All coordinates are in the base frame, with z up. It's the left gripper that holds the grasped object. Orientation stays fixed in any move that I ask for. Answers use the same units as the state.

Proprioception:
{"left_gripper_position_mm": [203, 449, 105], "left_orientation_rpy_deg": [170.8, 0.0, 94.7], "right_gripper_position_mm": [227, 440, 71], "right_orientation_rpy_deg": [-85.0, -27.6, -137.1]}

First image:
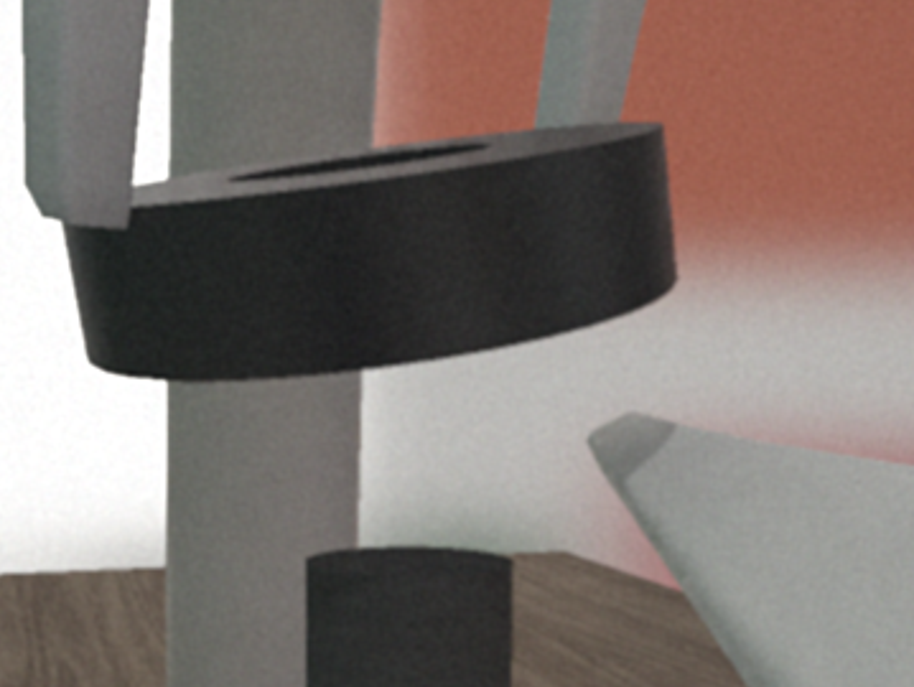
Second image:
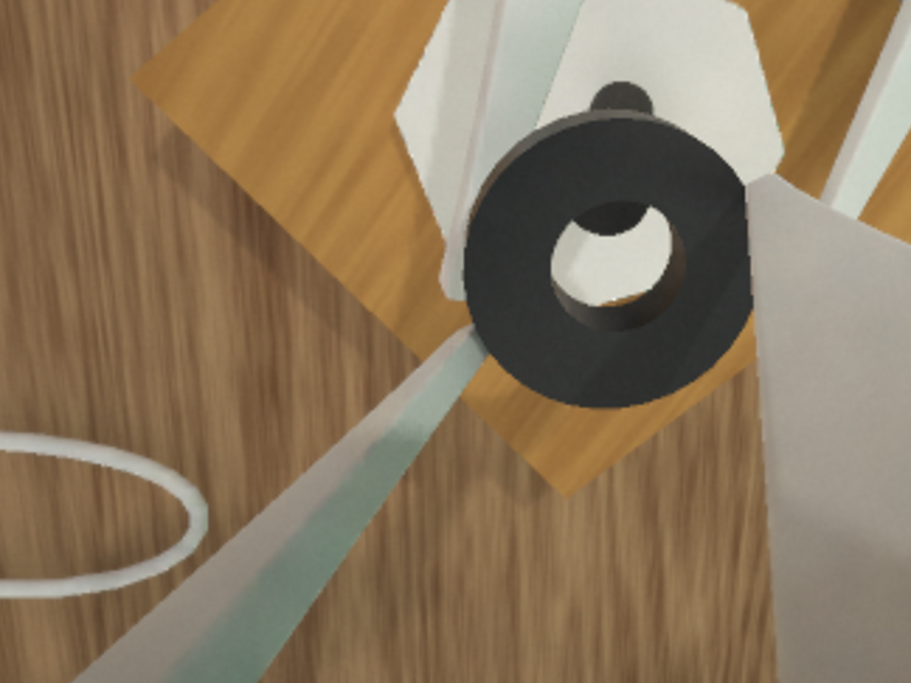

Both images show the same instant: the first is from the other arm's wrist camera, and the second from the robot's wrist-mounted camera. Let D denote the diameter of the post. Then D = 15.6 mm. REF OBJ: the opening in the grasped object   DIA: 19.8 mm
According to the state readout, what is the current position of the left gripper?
[203, 449, 105]
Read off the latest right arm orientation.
[-85.0, -27.6, -137.1]
